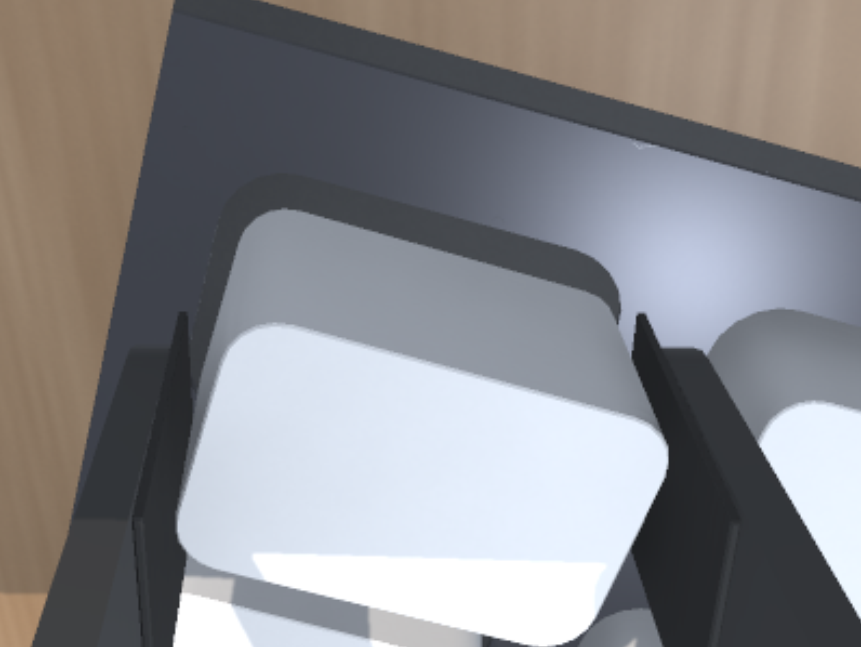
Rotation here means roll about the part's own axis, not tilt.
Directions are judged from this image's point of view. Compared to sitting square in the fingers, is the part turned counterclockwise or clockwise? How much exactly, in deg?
16.4° clockwise

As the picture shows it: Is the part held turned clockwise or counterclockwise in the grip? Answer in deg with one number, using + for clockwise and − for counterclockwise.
16.4

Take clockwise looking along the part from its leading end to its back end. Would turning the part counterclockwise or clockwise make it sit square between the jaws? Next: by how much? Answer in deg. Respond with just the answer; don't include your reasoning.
16.4° clockwise
